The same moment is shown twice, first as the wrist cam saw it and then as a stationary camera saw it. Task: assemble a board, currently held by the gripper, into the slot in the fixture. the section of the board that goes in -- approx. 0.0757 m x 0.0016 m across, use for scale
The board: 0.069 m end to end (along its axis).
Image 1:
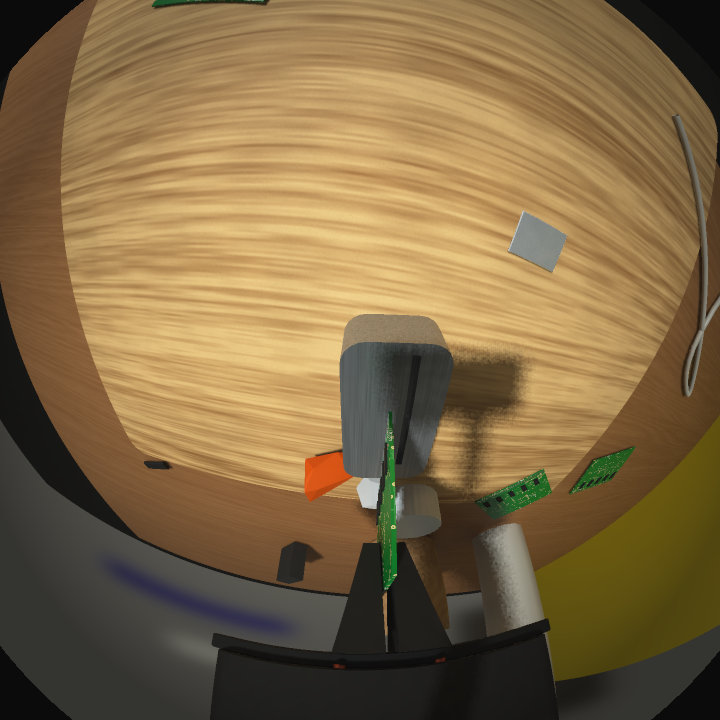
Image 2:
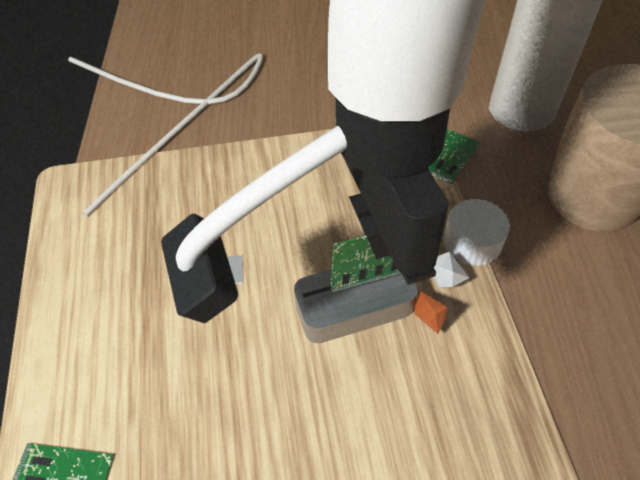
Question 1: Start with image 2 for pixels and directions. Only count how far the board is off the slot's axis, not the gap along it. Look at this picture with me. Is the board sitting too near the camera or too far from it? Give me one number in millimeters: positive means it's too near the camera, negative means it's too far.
+1.7 mm

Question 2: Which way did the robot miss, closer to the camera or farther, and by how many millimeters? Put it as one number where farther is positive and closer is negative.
-1.7 mm

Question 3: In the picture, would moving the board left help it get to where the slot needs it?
Yes

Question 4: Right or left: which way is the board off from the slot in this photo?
It's off to the right.

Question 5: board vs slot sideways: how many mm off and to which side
22.5 mm, right

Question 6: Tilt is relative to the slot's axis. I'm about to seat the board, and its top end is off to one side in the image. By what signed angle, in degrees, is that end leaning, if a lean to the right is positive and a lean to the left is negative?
2°

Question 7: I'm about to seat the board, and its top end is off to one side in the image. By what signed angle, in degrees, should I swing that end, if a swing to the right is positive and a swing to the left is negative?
-2°

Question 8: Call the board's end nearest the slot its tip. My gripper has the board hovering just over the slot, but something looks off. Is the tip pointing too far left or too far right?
Too far left.
